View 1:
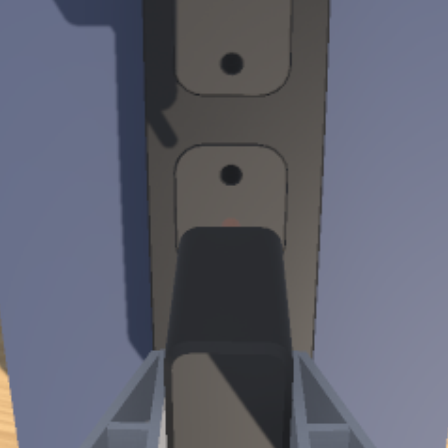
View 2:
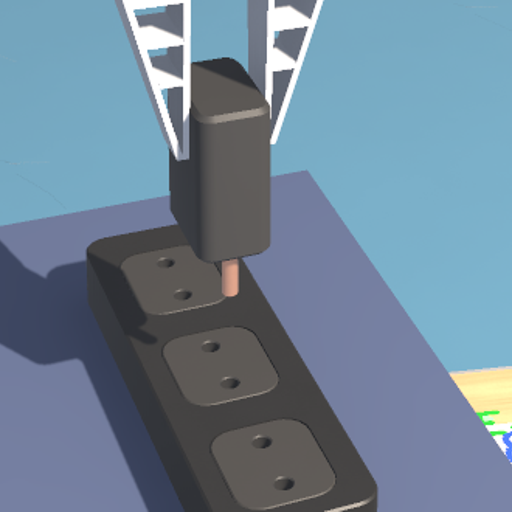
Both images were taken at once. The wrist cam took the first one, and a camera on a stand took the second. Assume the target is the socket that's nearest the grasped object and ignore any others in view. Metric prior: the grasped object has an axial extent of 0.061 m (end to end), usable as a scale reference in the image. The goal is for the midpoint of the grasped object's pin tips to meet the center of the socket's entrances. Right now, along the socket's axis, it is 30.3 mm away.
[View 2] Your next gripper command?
It's lined up and straight, so push it straight in.
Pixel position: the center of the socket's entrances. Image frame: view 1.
(230, 209)
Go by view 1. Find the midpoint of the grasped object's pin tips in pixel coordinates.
(230, 264)
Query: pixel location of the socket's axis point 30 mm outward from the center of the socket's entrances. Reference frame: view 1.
(230, 263)
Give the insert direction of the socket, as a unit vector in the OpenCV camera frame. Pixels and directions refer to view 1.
[0.00, -0.37, 0.93]
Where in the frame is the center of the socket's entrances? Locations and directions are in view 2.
(219, 364)
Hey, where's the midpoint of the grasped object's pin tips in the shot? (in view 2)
(219, 276)
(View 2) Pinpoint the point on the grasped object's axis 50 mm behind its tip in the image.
(218, 122)
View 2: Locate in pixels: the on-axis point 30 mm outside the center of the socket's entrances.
(219, 277)
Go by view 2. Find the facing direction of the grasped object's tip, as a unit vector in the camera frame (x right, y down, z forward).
[-0.07, 0.92, 0.39]
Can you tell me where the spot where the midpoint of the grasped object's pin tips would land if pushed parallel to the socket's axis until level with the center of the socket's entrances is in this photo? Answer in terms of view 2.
(220, 364)
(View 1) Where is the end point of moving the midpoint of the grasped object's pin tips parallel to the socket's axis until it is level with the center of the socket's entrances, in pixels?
(231, 209)
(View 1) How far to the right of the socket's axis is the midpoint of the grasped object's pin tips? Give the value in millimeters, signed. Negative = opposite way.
0.1
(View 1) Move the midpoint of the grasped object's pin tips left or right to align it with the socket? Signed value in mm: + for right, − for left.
-0.1
